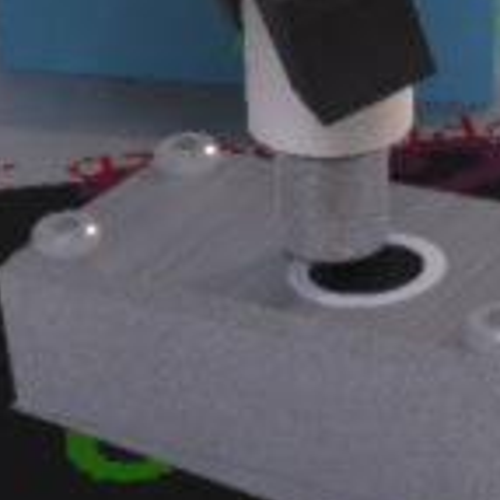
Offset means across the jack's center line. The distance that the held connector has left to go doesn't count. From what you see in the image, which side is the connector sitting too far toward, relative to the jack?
The left

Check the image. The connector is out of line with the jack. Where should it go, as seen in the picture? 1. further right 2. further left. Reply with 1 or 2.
1

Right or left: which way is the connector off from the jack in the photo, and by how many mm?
Left, 3.1 mm

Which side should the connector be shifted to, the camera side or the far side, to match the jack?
The camera side, 2.1 mm.

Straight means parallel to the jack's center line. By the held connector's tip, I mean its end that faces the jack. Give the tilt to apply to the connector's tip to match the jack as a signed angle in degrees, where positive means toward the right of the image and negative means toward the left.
+3.8°

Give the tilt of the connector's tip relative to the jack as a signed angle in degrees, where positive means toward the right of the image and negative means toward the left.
-3.8°

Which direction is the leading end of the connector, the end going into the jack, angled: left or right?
left
